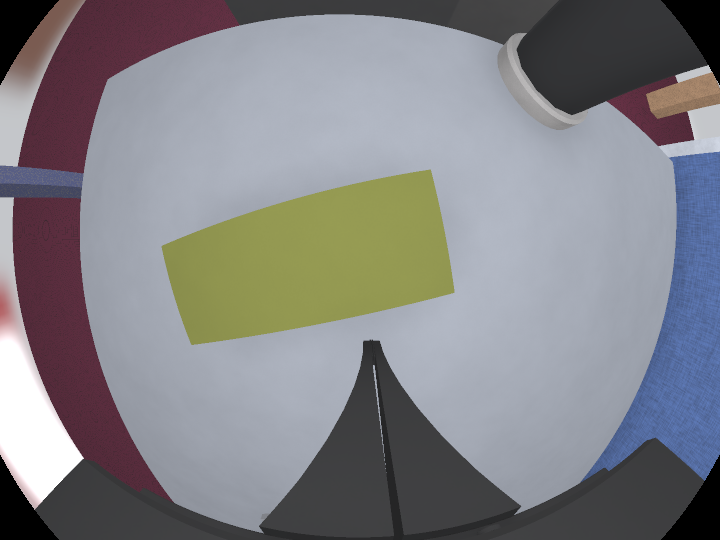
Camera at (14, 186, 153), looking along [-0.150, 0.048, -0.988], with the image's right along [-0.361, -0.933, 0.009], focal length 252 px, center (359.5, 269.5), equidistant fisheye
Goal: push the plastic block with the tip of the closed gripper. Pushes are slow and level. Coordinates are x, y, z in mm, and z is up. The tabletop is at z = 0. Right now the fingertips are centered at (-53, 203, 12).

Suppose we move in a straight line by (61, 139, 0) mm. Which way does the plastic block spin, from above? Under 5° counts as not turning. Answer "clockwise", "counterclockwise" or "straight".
straight
